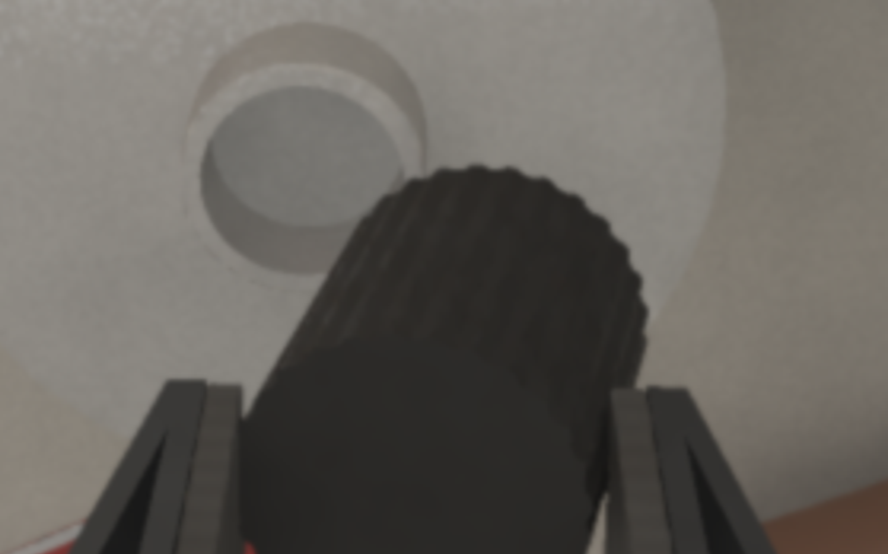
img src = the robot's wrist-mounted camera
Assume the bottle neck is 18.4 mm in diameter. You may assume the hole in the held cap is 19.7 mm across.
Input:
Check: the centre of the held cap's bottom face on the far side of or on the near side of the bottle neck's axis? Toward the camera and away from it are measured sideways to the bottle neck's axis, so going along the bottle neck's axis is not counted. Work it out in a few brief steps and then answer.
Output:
Leading end at (490, 311), bottle neck at (301, 182)
Gap along the axis ≈ 4.1 mm
Pushed straight on, it lands at (489, 287)
Its miss has a component of 97.1 px to the far side
Scale that way ≈ 12.36 px/mm
Offset = 97.1 / 12.36 = 7.9 mm
=> far side

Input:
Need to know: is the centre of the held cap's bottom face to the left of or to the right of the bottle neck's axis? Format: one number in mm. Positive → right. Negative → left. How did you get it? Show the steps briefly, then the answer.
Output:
Leading end at (490, 311), bottle neck at (301, 182)
Gap along the axis ≈ 4.1 mm
Pushed straight on, it lands at (489, 287)
Its miss has a component of 192.2 px right
Scale that way ≈ 13.51 px/mm
Offset = 192.2 / 13.51 = 14.2 mm
=> 14.2

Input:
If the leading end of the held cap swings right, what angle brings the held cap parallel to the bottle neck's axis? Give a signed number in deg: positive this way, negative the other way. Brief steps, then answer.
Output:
Leading end at (490, 311)
20 mm back along its center line: (434, 441)
If it were straight, that would be at (496, 445)
The difference has a component of 61.4 px left
At about 15.28 px/mm, that's 61.4 / 15.28 = 4.0 mm
Its tail end leans asin(4.0 / 20) = 12° that way, so its leading end points right
=> -12
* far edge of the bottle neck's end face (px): (298, 294)
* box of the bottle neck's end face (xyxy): [177, 65, 425, 294]
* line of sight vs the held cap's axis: 27°
